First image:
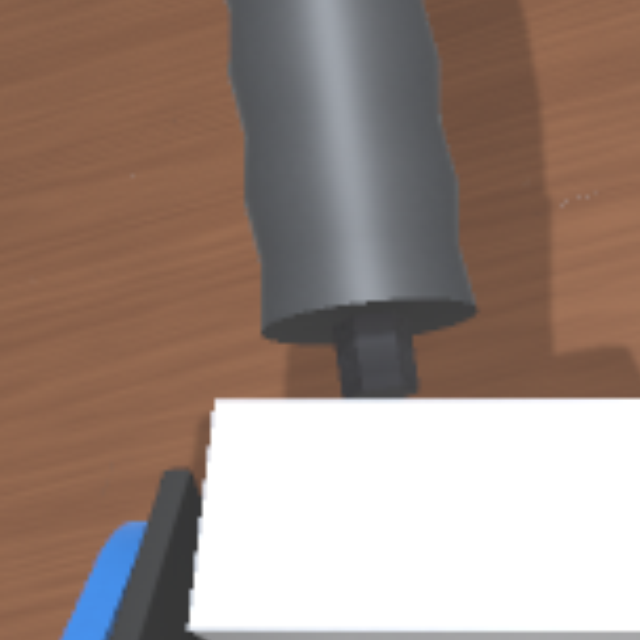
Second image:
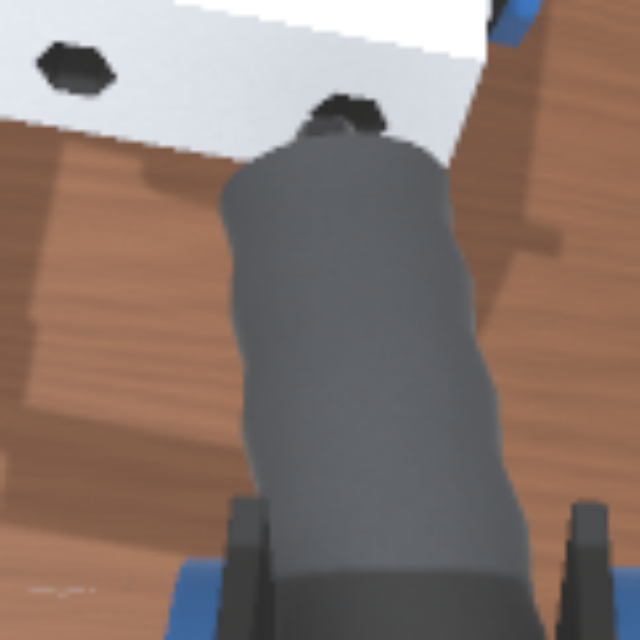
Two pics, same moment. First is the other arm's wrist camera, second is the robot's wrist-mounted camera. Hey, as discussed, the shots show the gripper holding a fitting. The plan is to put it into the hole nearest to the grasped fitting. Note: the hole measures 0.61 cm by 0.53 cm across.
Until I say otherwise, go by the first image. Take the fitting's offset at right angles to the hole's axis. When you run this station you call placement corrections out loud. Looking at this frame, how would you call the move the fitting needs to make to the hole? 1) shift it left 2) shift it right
1

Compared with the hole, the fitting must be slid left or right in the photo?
Left

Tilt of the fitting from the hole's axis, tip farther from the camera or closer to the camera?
farther

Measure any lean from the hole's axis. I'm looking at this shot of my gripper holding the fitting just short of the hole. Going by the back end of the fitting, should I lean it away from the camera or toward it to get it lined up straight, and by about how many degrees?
Away from the camera, 8°

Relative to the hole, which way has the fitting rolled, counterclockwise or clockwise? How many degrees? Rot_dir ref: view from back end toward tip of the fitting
counterclockwise, 13°
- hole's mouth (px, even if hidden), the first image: [360, 442]
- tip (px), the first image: [381, 396]
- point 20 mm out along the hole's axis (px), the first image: [378, 207]
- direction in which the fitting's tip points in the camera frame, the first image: [0.17, 0.97, -0.15]
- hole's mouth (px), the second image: [348, 120]
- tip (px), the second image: [325, 143]
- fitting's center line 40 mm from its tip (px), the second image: [400, 596]
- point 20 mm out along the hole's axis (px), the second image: [325, 342]
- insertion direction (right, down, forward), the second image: [0.06, -0.87, 0.48]
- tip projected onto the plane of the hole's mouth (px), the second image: [329, 108]
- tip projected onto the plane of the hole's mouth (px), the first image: [378, 438]
